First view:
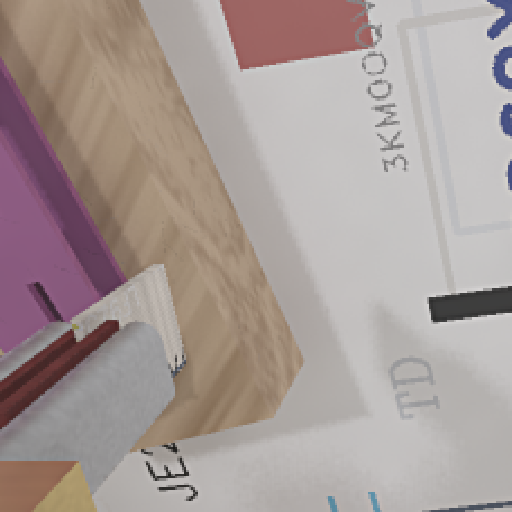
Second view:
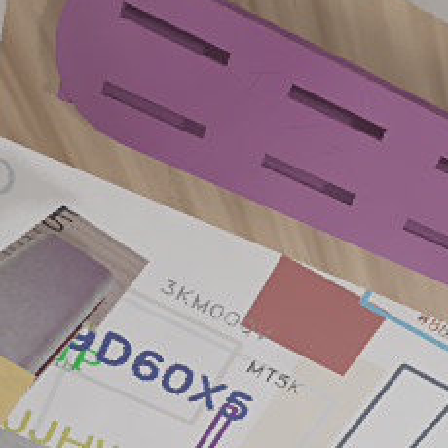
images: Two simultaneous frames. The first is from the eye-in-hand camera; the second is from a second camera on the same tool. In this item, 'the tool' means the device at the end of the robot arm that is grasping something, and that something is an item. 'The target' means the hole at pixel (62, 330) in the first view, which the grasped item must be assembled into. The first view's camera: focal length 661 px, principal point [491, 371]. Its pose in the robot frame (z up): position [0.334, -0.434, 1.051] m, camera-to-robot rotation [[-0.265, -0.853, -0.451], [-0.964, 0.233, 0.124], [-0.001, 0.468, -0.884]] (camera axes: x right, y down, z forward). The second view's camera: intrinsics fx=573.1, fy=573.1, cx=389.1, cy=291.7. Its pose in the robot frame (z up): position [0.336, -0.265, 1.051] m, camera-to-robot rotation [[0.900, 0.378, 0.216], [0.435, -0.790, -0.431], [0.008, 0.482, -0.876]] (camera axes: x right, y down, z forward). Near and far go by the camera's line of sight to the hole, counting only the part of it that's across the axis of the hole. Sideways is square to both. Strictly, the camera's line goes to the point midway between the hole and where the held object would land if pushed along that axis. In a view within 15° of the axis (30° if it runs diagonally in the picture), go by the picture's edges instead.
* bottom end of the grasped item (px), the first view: [171, 315]
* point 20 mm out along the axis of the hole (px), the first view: [9, 369]
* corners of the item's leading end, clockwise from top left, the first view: [154, 263], [163, 263], [187, 363], [178, 362]
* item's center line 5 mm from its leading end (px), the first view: [161, 323]
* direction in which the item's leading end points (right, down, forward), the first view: [0.00, -0.45, 0.89]
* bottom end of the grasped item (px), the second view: [105, 236]
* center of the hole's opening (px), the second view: [154, 110]
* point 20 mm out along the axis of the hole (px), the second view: [122, 129]
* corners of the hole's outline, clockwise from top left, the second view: [104, 80], [206, 126], [202, 139], [101, 93]
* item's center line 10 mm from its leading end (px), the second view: [88, 253]
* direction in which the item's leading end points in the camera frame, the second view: [-0.02, -0.49, 0.87]
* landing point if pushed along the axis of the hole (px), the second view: [120, 222]
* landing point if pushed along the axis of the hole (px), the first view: [188, 299]
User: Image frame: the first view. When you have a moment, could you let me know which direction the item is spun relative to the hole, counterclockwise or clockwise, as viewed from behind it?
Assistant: Clockwise
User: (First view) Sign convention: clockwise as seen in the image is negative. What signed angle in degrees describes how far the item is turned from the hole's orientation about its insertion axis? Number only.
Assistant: -15
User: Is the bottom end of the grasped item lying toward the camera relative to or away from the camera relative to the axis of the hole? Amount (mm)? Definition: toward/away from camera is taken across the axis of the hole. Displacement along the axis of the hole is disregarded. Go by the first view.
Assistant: toward, 30.9 mm
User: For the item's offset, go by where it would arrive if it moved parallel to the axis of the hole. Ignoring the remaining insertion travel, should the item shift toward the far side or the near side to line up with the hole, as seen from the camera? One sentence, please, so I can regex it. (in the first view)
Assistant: It should shift toward the far side.
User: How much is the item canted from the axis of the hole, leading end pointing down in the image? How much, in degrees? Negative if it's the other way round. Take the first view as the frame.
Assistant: 1
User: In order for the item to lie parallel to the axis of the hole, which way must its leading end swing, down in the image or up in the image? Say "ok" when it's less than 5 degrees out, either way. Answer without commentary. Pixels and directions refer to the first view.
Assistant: ok
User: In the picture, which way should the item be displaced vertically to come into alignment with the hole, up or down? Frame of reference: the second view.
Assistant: Up
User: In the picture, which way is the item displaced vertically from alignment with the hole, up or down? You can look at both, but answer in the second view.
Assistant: Down
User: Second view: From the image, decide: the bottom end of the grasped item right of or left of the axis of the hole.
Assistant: left
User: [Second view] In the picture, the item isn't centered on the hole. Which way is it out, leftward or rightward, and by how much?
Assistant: Leftward, 15.1 mm
